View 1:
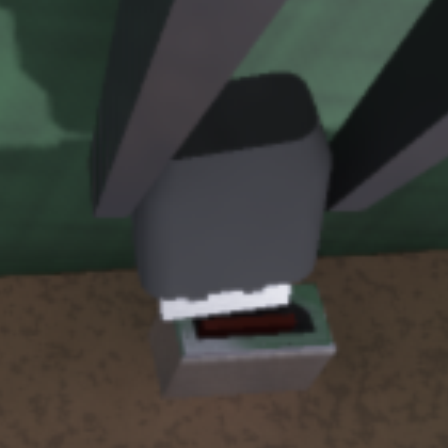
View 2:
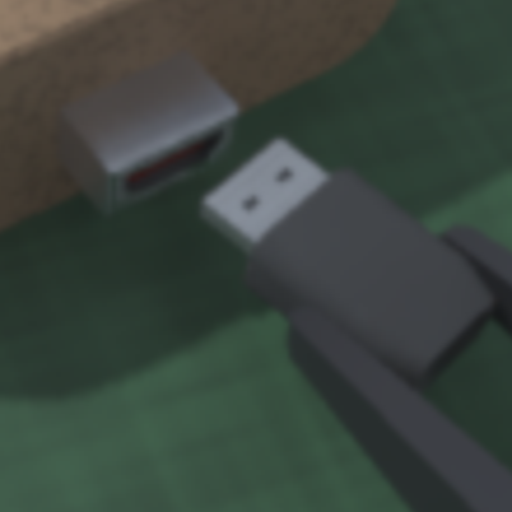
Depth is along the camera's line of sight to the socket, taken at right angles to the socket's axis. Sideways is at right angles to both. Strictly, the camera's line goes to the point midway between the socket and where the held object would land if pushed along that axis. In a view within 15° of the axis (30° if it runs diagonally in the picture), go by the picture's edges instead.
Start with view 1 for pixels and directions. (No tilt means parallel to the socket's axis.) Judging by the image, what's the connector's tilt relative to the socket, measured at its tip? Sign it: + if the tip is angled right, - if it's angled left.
11°
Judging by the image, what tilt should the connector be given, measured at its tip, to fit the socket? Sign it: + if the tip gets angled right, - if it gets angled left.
-11°
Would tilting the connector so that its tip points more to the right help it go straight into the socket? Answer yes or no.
no
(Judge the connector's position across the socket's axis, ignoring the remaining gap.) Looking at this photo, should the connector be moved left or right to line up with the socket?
It should be moved right.
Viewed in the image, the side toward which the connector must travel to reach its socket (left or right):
Right
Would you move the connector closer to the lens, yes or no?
No
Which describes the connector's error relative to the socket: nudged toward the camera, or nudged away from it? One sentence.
It's nudged toward the camera.
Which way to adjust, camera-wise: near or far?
Far.
